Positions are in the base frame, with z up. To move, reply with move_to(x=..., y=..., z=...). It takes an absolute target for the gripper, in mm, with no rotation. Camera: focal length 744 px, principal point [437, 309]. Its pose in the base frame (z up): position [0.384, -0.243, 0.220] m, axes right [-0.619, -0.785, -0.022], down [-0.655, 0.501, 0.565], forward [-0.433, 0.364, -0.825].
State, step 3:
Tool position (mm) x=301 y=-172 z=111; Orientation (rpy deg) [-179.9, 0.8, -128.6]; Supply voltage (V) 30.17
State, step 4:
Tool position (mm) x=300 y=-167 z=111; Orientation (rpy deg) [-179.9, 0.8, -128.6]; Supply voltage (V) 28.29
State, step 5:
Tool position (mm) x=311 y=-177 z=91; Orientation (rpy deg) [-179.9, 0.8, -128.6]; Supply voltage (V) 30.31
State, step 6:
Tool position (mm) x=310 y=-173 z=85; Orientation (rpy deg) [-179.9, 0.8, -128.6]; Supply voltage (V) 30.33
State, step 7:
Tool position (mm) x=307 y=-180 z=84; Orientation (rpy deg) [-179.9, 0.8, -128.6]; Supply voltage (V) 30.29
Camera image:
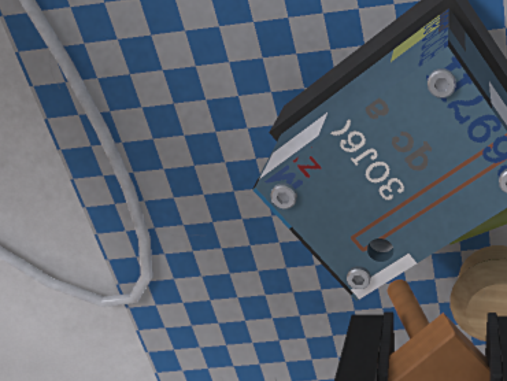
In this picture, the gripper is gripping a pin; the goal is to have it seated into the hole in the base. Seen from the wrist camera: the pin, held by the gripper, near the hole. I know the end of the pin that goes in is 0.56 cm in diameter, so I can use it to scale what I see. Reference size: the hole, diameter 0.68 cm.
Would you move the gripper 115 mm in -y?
move_to(x=307, y=-295, z=84)
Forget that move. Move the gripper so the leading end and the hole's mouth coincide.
move_to(x=314, y=-179, z=74)
